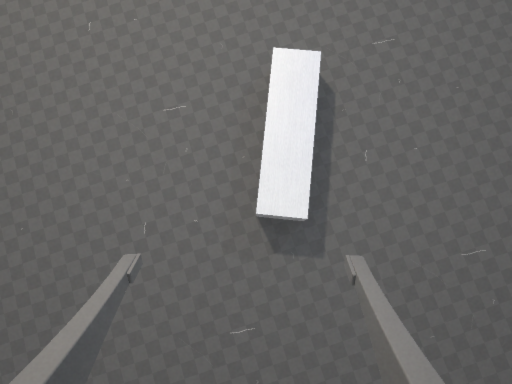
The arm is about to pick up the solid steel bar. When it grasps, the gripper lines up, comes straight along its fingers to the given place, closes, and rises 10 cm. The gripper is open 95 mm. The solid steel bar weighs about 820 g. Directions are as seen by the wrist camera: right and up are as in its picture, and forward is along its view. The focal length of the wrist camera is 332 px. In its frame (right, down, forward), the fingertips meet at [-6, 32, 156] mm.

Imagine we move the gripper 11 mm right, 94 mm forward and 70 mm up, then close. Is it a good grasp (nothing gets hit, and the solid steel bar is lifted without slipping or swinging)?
Yes

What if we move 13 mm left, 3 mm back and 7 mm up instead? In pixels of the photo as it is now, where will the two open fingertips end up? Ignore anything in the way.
[111, 243] and [316, 245]

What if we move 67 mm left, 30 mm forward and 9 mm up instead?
[41, 231] and [210, 232]

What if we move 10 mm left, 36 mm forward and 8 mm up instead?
[145, 232] and [310, 233]

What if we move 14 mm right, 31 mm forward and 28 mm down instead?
[184, 296] and [354, 298]
